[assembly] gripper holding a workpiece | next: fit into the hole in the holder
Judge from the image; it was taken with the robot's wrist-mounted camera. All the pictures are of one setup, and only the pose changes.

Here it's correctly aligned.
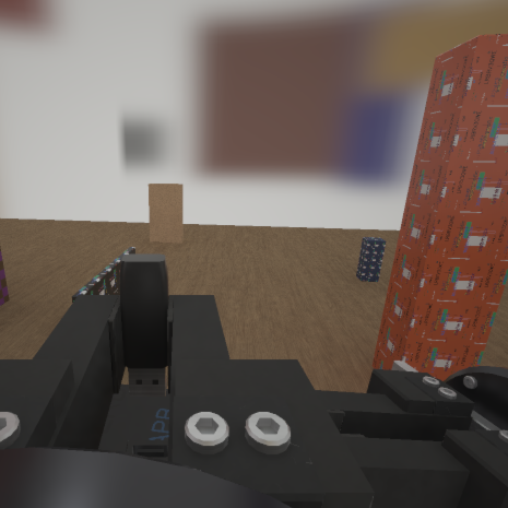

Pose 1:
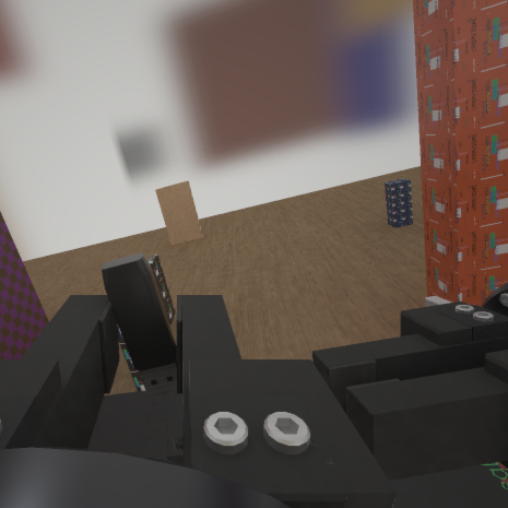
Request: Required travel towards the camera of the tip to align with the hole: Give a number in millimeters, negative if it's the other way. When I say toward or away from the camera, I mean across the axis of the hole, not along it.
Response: -2.0

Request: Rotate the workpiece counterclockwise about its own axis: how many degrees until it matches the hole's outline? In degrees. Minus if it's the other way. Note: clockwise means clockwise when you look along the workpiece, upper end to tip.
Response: 0

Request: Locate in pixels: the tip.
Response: (167, 390)

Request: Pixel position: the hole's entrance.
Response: (190, 441)

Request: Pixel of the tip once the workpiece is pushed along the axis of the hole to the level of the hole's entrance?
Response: (186, 447)

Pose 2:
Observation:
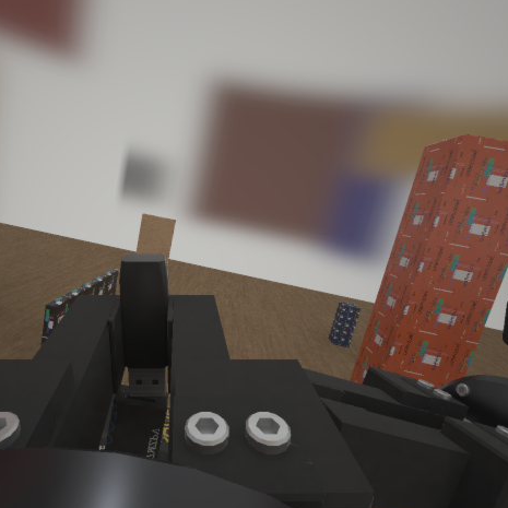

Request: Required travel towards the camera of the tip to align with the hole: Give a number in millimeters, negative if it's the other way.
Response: 0.3

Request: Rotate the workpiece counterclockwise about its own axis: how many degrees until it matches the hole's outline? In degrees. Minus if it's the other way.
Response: 0

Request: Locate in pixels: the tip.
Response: (148, 392)

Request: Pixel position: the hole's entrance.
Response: (142, 395)

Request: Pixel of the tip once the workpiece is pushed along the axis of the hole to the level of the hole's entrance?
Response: (147, 396)

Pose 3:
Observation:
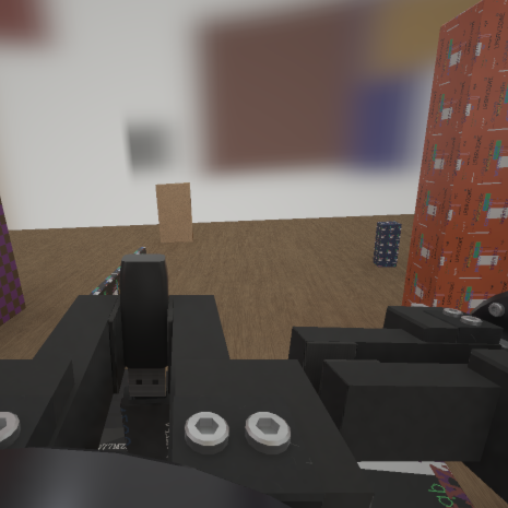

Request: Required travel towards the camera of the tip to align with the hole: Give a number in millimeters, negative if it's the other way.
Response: -0.1

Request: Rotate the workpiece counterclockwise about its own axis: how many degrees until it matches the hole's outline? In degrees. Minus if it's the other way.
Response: -1

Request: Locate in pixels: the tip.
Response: (148, 392)

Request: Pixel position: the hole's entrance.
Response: (148, 393)

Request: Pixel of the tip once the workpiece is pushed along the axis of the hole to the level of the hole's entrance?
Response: (148, 393)

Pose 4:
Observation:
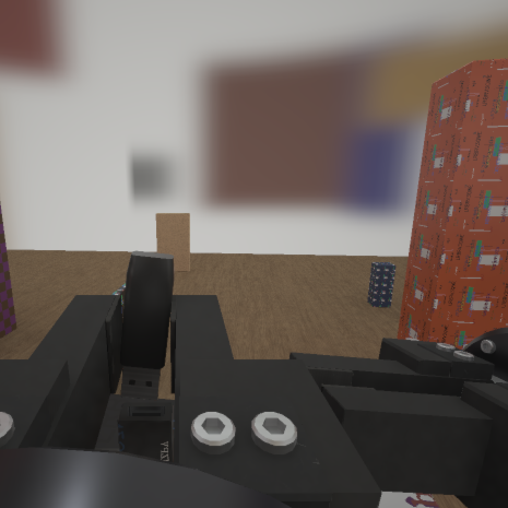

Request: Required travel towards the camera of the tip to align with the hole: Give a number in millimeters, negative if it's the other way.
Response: -1.1

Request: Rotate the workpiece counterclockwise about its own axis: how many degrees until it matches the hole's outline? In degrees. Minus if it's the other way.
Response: -1

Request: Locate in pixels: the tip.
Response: (139, 395)

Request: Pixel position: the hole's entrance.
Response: (146, 411)

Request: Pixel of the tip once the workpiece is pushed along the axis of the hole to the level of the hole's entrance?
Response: (140, 413)

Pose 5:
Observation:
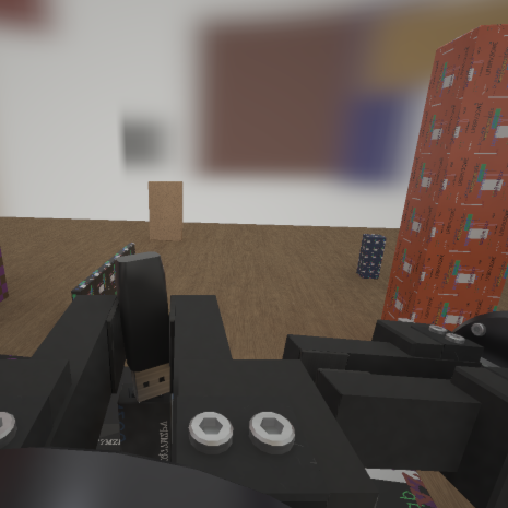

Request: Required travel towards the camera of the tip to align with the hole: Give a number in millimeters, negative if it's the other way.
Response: -3.2

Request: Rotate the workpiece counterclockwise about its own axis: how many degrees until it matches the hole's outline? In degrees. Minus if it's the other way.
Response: -24

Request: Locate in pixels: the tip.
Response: (153, 393)

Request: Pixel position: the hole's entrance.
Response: (145, 392)

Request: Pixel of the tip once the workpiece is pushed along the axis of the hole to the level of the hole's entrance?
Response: (153, 398)

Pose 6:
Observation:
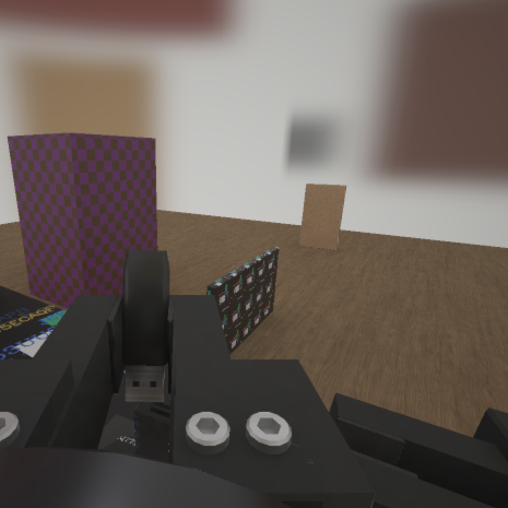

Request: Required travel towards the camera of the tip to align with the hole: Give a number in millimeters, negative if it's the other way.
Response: -8.0

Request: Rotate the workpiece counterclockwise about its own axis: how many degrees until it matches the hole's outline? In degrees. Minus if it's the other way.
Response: -26

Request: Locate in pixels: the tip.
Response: (145, 399)

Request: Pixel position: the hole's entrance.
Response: (161, 409)

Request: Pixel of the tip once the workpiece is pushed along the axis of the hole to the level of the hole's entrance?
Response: (146, 427)

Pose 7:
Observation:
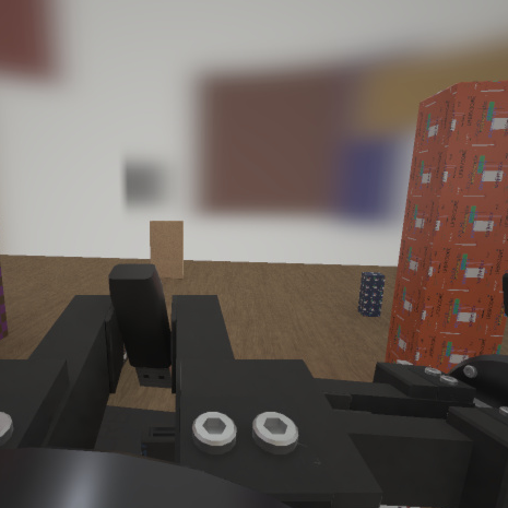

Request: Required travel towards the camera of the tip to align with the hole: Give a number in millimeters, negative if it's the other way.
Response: -2.4

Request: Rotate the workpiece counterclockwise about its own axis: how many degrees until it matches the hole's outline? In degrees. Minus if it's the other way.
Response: 12

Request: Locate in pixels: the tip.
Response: (158, 382)

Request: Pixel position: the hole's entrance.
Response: (165, 431)

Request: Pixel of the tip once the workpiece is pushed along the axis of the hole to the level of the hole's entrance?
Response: (158, 436)
